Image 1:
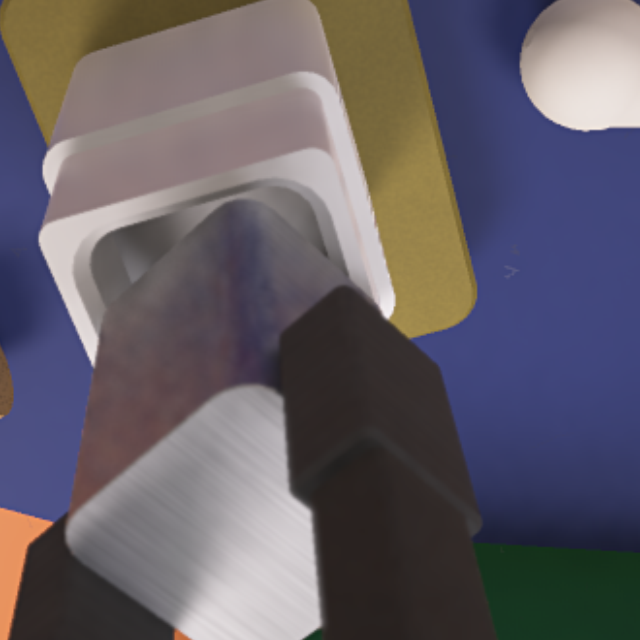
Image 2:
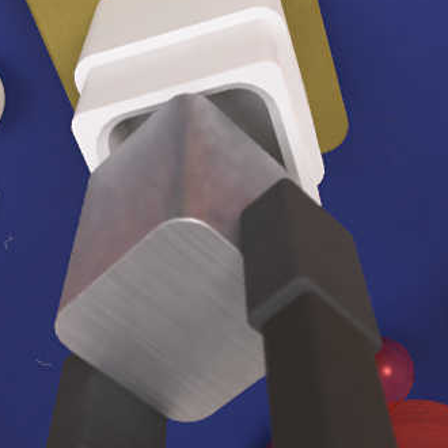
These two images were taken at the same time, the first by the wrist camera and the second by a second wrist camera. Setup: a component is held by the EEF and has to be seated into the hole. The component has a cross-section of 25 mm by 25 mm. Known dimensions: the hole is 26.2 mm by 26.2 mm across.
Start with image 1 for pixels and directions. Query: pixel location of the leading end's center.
(243,325)

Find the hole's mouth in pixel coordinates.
(224,313)

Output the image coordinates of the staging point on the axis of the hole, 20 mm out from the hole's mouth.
(224,416)

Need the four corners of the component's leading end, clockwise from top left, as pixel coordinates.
(85,326), (244,182), (401,325), (243,451)

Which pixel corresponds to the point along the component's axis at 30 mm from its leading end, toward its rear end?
(247,500)

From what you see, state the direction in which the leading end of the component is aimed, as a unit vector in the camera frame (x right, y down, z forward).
[-0.02, -0.50, 0.87]

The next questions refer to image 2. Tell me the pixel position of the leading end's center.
(189,184)

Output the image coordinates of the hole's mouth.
(203,179)

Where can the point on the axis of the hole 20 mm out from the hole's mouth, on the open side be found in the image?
(203,251)

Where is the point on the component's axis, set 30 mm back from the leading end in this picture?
(186,304)

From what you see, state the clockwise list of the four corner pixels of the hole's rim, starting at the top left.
(97,131), (260,85), (302,223), (153,262)

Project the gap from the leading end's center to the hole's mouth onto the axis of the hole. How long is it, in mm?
2.2 mm

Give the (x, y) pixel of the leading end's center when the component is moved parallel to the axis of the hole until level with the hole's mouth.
(190,177)

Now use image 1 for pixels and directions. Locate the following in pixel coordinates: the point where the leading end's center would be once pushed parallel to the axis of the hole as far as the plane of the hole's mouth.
(243,315)

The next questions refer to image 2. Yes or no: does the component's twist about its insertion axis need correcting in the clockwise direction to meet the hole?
Yes

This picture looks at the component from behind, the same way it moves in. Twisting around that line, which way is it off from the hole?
Counterclockwise.
